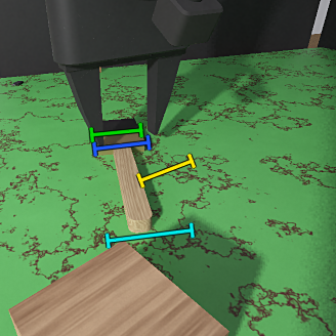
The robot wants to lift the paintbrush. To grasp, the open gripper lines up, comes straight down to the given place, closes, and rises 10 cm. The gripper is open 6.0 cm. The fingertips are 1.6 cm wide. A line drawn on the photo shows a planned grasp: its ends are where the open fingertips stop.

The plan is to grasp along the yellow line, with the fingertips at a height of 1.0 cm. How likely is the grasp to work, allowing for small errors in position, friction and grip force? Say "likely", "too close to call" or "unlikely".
unlikely
